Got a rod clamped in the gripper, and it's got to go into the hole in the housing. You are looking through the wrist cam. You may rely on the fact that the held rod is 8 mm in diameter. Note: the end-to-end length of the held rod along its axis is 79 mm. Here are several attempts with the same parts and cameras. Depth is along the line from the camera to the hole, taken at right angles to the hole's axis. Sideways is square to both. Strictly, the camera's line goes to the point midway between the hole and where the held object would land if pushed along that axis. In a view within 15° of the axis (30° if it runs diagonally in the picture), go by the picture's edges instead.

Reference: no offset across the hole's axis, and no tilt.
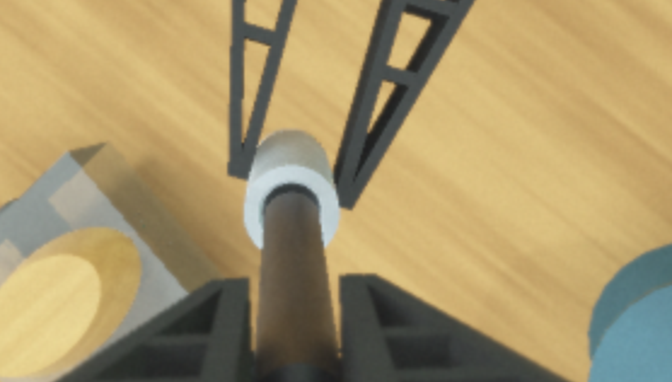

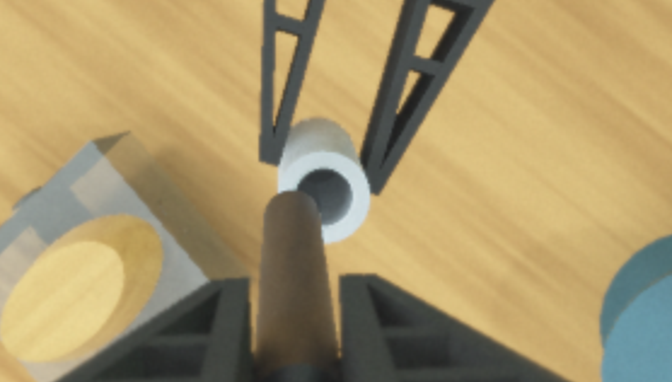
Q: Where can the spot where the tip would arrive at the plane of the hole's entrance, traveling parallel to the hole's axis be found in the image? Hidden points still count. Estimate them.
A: (291, 201)

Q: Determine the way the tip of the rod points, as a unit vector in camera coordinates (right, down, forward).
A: [-0.04, -0.33, 0.94]

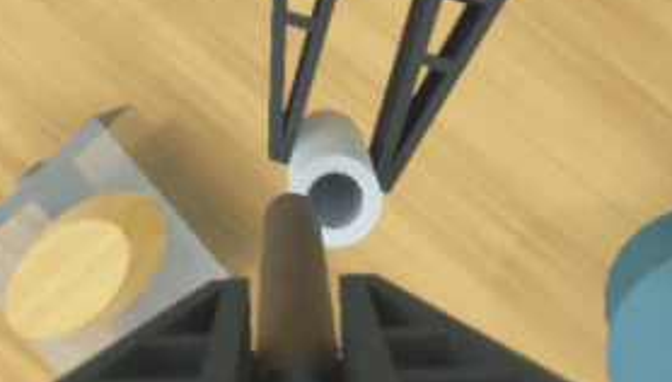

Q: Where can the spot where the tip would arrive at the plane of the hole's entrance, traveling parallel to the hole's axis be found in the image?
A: (291, 201)

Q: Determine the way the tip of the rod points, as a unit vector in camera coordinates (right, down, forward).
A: [-0.04, -0.32, 0.95]

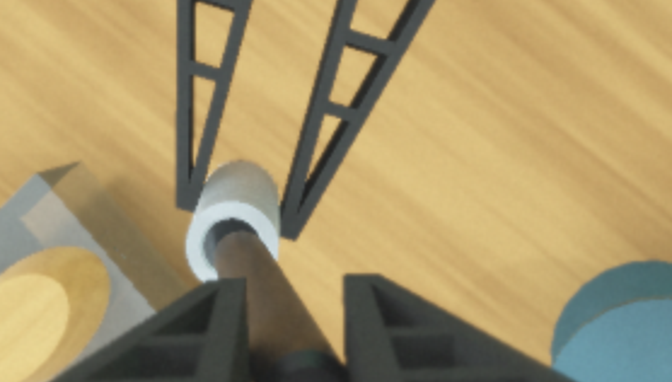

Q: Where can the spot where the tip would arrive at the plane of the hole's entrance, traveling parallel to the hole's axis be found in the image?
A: (242, 243)

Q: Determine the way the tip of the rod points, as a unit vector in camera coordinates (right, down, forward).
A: [-0.14, -0.24, 0.96]

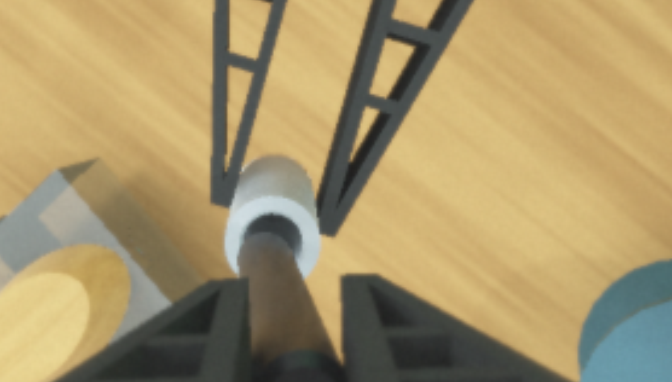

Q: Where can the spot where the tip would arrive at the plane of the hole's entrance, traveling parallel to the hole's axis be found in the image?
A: (265, 254)

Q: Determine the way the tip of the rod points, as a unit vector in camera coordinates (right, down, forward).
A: [-0.09, -0.24, 0.97]

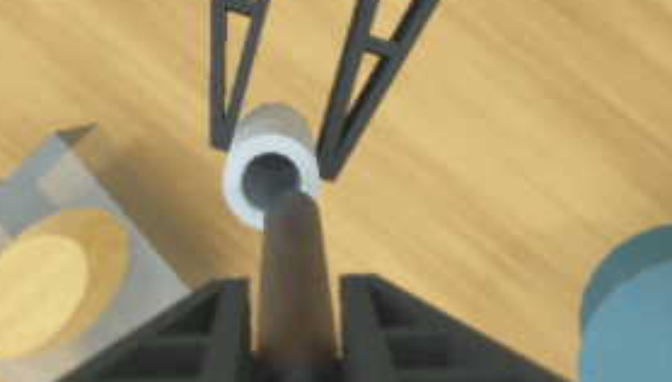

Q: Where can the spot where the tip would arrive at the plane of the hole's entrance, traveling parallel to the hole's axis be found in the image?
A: (291, 210)

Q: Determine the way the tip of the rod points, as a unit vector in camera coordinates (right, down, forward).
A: [-0.04, -0.33, 0.94]

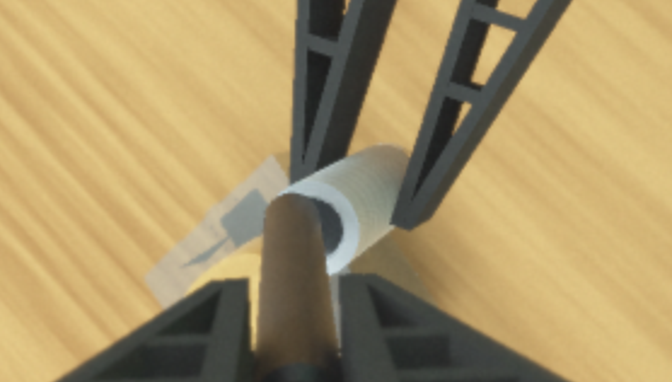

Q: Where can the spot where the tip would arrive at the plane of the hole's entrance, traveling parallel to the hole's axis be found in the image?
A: (294, 217)

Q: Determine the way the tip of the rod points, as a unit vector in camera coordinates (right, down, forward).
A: [-0.04, -0.32, 0.95]

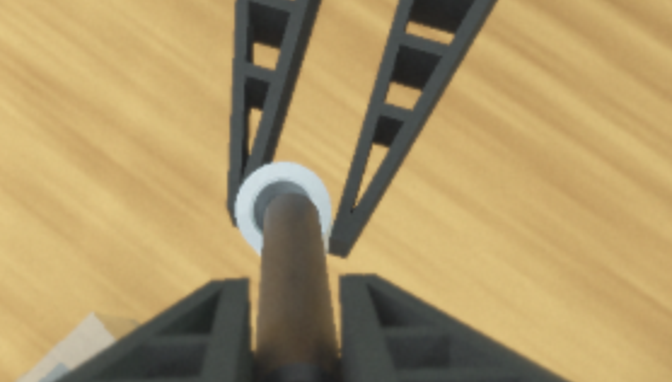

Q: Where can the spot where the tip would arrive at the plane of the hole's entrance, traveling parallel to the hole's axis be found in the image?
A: (293, 221)

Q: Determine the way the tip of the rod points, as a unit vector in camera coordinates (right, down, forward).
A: [-0.04, -0.32, 0.95]
